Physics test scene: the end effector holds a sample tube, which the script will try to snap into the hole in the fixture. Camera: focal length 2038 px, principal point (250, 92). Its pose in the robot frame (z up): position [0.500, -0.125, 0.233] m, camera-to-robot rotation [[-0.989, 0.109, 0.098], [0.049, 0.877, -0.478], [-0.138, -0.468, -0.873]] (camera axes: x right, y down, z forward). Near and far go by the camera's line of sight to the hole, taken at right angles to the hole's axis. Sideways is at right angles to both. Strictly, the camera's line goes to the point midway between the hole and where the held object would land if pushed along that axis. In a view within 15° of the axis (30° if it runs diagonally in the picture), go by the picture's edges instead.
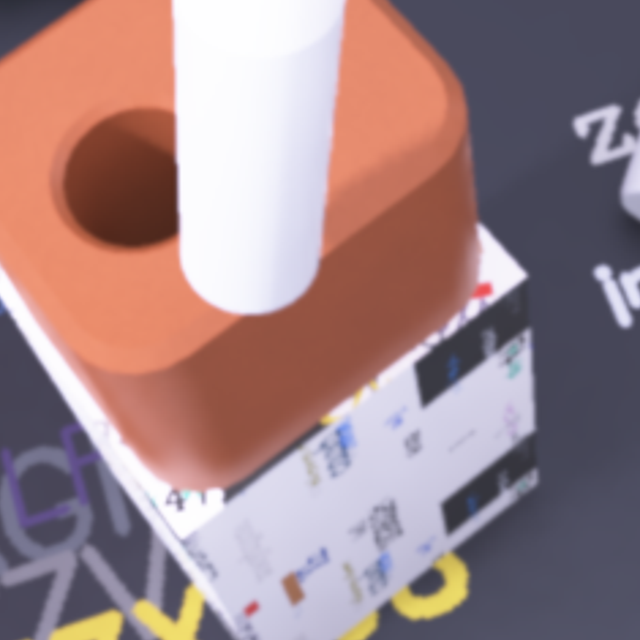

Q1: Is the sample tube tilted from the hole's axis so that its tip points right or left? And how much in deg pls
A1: Left, 10°
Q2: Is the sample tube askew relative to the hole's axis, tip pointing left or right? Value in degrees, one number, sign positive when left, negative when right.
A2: 10
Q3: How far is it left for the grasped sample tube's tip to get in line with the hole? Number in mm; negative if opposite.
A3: 6.7
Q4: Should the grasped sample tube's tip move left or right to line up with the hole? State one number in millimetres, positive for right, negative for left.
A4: -6.7
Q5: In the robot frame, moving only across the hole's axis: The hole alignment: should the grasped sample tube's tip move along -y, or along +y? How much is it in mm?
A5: -y, 14.6 mm
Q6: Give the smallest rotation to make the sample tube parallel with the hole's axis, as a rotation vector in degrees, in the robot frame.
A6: [-3, 9, 0]
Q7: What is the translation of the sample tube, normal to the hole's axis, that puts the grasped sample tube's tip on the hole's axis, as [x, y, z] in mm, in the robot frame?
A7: [11.6, -14.6, 0.0]
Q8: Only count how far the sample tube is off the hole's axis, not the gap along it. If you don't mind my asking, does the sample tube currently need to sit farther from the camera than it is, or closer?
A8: farther
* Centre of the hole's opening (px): (137, 171)
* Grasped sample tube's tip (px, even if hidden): (250, 256)
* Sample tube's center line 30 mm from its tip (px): (257, 70)
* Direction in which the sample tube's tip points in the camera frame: [-0.02, 0.52, 0.85]
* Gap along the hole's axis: 10.3 mm
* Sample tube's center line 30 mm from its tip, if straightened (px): (194, 93)
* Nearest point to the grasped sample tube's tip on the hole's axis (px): (115, 121)
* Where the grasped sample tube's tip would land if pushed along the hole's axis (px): (266, 301)
